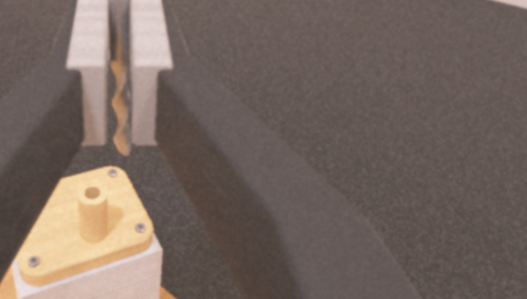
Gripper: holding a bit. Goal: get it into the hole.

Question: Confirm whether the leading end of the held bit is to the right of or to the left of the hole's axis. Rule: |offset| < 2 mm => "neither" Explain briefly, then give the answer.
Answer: Leading end at (123, 149), hole at (92, 192)
Gap along the axis ≈ 32.2 mm
Pushed straight in, it lands at (122, 221)
Its miss has a component of 29.9 px to the right
Scale that way ≈ 2.82 px/mm
Offset = 29.9 / 2.82 = 10.6 mm
Answer: right

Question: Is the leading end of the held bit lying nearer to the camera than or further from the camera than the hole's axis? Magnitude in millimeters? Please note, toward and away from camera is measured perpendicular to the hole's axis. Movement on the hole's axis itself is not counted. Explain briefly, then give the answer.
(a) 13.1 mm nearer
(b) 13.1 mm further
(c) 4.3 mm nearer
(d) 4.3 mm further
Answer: Leading end at (123, 149), hole at (92, 192)
Gap along the axis ≈ 32.2 mm
Pushed straight in, it lands at (122, 221)
Its miss has a component of 29.1 px nearer to the camera
Scale that way ≈ 2.22 px/mm
Offset = 29.1 / 2.22 = 13.1 mm
Answer: a

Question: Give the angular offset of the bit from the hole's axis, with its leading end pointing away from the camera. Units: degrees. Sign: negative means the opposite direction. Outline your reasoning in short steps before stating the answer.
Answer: If it were straight, the bit would be seen about 48° from end-on
It's seen about 45° from end-on
Its upper end leans 48 - 45 = 3° nearer to the camera, so its leading end points further from the camera
Answer: +3

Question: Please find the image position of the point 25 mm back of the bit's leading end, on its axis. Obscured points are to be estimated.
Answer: (121, 85)

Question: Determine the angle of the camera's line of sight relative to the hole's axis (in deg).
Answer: 43

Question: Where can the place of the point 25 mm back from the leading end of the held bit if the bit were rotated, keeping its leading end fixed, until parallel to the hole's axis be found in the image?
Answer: (123, 83)
